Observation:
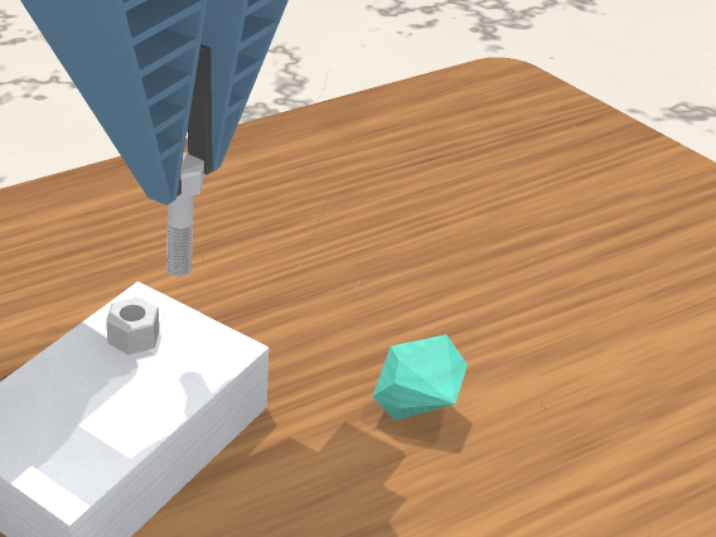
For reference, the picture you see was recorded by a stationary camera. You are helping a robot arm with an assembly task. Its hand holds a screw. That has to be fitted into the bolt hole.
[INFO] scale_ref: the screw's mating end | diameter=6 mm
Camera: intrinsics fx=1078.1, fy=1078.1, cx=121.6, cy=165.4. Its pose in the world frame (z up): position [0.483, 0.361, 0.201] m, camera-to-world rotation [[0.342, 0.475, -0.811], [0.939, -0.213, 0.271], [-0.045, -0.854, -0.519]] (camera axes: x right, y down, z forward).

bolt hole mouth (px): [132, 313]
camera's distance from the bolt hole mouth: 27.5 cm
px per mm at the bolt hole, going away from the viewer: 2.5
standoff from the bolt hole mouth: 19 mm
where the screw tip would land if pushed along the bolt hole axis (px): [180, 330]

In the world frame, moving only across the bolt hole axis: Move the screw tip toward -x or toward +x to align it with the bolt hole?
-x

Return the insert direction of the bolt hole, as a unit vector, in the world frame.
[0.00, 0.00, -1.00]

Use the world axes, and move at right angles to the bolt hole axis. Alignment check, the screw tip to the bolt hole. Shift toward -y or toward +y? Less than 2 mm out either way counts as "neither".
-y

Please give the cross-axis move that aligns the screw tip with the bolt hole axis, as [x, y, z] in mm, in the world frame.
[-10.9, -8.5, 0.0]

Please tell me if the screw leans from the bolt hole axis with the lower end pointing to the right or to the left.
left

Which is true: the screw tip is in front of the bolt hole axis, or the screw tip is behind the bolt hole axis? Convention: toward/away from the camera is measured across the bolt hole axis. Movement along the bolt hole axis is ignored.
in front

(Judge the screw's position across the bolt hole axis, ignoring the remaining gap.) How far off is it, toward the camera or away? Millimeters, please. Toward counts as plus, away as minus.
+7 mm

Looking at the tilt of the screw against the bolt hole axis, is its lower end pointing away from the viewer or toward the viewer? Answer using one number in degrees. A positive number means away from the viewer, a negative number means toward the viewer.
1.8
